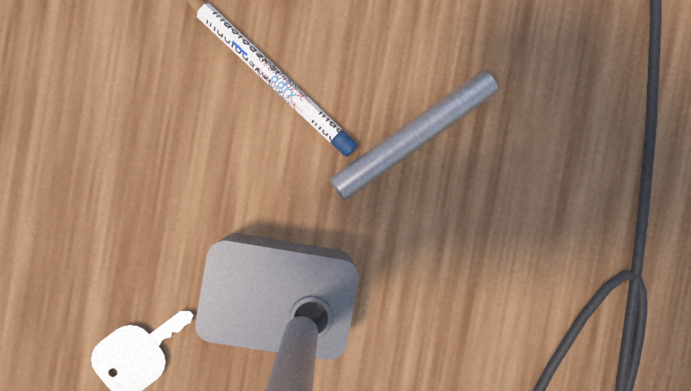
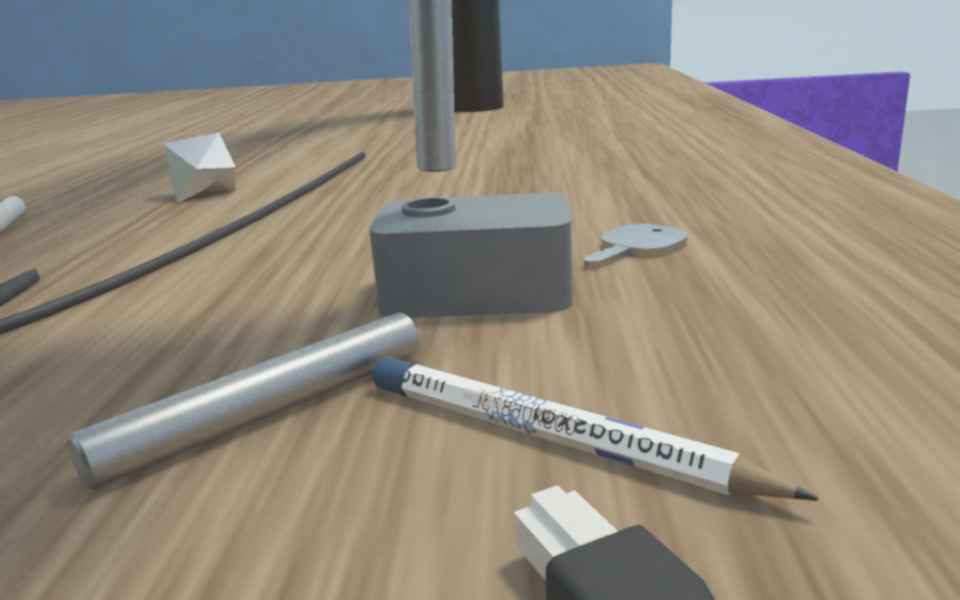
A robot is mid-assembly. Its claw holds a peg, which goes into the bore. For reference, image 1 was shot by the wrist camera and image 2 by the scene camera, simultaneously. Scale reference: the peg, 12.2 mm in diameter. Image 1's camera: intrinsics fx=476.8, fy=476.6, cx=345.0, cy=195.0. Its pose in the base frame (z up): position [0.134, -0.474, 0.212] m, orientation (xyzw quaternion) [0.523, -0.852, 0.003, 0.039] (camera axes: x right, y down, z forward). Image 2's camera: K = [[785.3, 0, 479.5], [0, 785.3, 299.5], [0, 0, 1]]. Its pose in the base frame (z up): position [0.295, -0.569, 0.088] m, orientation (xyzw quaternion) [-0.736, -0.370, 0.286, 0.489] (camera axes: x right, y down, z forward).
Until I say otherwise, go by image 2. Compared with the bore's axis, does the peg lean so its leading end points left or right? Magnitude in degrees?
3° left
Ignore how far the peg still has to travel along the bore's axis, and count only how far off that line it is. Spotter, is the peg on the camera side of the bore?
No
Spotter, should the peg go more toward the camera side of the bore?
Yes
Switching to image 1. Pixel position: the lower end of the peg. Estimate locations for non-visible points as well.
(301, 332)
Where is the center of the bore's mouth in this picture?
(311, 318)
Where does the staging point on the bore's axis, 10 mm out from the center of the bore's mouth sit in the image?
(310, 326)
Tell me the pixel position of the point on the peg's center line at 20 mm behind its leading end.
(297, 351)
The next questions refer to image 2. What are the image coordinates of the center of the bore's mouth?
(428, 203)
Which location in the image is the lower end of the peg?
(436, 168)
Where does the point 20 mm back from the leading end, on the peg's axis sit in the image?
(433, 103)
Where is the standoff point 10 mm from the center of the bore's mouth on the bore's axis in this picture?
(425, 171)
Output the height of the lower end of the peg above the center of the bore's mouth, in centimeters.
1.0
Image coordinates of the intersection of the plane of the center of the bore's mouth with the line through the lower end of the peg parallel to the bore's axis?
(438, 200)
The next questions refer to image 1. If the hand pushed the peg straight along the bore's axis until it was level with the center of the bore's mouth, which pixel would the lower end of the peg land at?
(302, 323)
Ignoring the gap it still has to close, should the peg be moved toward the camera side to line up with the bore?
Yes
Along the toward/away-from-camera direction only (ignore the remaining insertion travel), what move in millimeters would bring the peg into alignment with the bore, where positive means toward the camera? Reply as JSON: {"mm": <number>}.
{"mm": 2}
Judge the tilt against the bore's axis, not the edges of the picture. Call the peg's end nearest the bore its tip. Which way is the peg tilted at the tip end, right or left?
Right
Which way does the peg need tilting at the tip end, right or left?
Left
